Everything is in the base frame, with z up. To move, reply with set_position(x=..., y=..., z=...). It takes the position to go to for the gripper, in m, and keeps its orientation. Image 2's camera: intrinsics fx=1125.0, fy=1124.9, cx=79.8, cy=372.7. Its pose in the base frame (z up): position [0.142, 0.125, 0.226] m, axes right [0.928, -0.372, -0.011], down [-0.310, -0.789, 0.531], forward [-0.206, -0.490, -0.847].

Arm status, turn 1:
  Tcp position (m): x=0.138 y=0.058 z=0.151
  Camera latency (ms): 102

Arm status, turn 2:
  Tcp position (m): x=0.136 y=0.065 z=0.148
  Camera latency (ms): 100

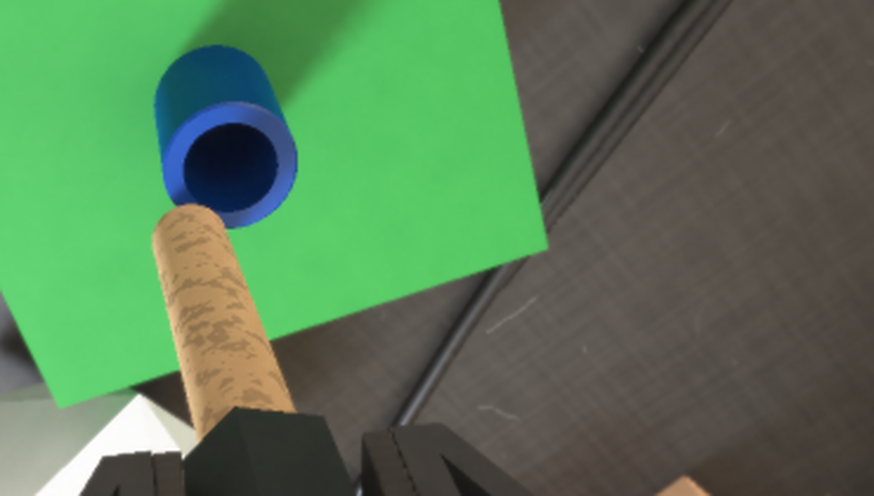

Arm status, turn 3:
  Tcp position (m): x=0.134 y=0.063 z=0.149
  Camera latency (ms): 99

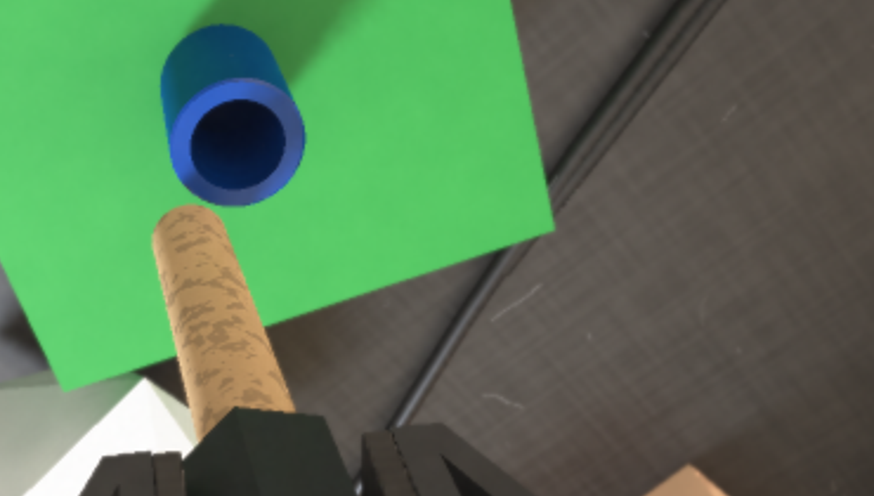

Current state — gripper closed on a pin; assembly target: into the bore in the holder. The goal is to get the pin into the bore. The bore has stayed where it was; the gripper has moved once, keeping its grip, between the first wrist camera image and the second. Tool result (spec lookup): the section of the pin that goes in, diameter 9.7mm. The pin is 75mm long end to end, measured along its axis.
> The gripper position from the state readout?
x=0.134 y=0.063 z=0.149
